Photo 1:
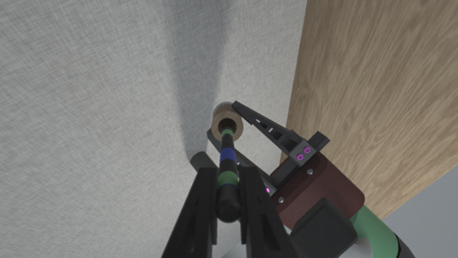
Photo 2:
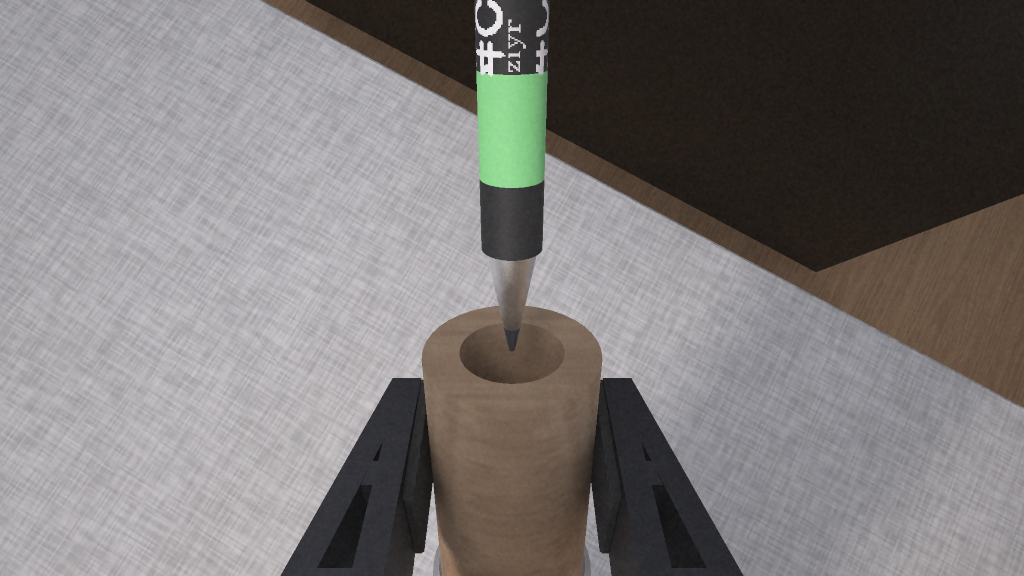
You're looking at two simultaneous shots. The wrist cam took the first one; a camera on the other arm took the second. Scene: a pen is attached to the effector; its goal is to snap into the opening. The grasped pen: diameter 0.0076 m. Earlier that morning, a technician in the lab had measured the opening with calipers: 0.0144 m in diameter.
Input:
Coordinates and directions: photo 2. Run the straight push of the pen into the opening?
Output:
Yes. It's lined up and straight, so guide it straight in.
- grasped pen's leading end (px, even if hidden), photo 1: [227, 127]
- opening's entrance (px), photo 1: [227, 127]
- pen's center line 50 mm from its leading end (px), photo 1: [227, 145]
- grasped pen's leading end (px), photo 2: [512, 349]
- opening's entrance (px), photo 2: [511, 350]
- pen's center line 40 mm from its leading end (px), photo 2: [512, 29]
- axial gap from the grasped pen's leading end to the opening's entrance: 0.01 cm
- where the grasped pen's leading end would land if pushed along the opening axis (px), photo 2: [512, 350]
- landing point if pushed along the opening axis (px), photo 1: [227, 127]
